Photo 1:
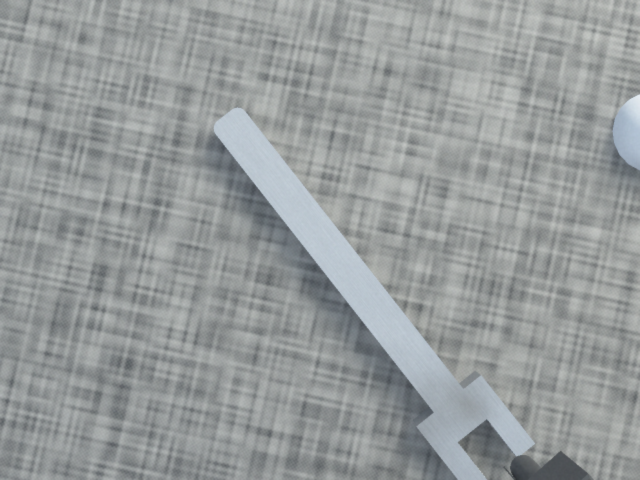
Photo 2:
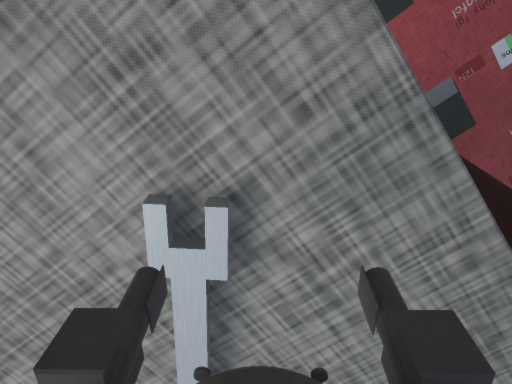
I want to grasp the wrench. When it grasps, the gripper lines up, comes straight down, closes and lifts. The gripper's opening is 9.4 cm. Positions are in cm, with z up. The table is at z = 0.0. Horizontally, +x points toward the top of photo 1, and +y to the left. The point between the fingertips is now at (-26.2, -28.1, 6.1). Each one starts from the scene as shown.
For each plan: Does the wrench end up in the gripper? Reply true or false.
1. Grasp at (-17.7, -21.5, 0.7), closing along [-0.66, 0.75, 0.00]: false
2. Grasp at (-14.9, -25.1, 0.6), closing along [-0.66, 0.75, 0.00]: true
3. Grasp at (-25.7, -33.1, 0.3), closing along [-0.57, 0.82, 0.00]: false
